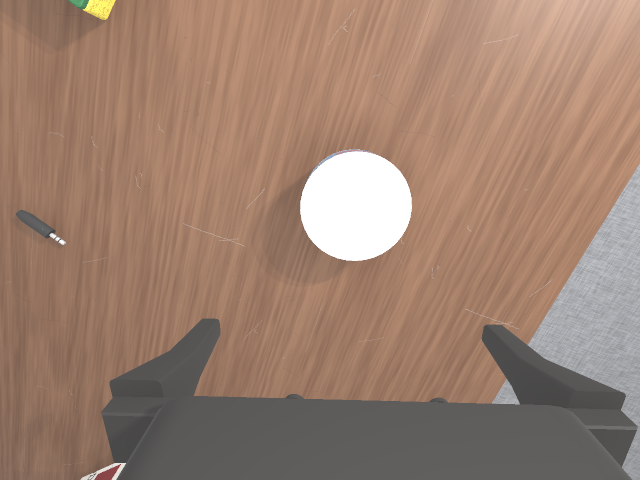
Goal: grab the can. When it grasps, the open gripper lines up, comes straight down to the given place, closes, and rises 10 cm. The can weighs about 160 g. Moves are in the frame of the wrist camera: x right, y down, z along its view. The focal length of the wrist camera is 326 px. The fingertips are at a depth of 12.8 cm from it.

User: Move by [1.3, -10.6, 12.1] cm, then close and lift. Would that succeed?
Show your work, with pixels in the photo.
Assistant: Open fingertips: [285, 146] and [420, 147]
Their height above the table: 2.0 cm
Way in: clear.
The fingers overlap it by 1.5 cm from their tips.
They only catch its edge, so the first finger pushes it aside.
Answer: No

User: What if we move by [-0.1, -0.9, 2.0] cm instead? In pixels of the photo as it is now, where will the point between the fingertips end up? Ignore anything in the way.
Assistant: [344, 297]

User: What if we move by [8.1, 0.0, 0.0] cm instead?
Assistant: [556, 329]

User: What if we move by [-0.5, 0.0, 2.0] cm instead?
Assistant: [334, 316]

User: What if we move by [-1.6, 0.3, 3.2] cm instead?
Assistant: [312, 316]
